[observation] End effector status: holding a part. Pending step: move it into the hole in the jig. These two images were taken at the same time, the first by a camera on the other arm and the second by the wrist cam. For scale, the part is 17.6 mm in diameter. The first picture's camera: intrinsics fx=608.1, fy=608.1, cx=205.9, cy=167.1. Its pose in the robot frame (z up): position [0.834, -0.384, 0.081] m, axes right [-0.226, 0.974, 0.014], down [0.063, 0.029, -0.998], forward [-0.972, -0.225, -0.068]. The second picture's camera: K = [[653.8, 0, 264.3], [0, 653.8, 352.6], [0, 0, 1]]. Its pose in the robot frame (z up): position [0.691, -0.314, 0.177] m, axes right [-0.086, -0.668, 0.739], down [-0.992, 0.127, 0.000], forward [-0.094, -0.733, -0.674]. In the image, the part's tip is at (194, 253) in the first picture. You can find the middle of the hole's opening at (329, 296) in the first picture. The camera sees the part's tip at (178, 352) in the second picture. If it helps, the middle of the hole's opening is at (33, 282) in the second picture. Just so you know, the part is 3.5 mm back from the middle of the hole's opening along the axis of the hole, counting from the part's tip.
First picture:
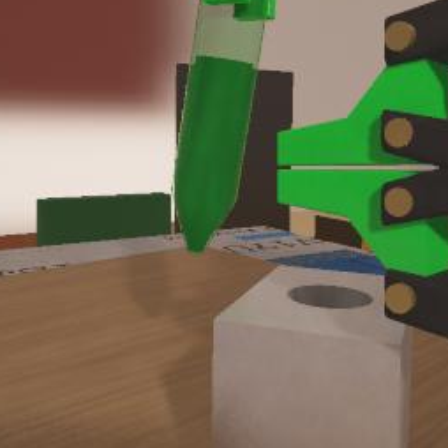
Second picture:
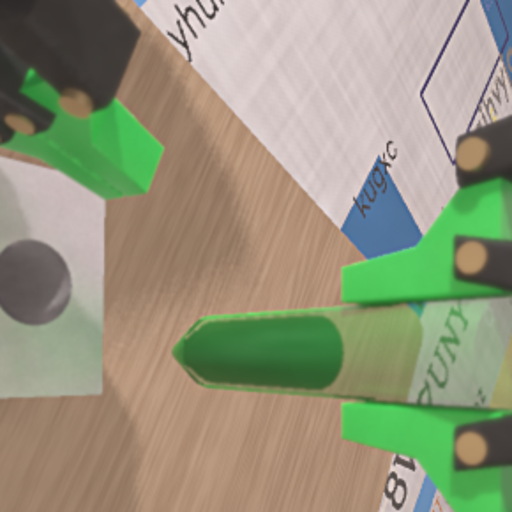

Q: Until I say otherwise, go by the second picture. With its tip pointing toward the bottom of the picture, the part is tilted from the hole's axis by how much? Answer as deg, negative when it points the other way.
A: 1
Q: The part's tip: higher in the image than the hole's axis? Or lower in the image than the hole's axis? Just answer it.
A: Lower
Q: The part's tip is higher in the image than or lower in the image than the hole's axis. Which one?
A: Lower
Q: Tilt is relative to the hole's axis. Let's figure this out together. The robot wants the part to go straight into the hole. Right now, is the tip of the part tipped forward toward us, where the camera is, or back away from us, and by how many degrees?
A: Back away from us, 8 degrees.
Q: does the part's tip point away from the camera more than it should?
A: yes
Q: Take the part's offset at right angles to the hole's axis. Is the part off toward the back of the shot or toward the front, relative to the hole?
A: Toward the back
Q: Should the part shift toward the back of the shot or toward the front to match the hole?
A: Toward the front
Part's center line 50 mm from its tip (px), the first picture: (223, 66)
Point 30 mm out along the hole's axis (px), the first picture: (332, 162)
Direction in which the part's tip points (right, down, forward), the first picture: [-0.15, 0.98, 0.11]
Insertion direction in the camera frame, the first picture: [-0.01, 1.00, 0.07]
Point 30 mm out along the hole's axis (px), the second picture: (113, 271)
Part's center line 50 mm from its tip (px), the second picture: (311, 352)
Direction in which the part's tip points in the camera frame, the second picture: [-0.63, 0.00, 0.77]
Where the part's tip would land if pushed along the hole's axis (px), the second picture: (170, 352)
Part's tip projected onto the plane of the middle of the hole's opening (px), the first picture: (194, 265)
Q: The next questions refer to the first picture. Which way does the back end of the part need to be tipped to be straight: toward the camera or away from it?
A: The back end needs to be tipped away from the camera.
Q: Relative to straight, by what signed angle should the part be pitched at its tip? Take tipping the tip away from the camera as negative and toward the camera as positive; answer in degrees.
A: +2°
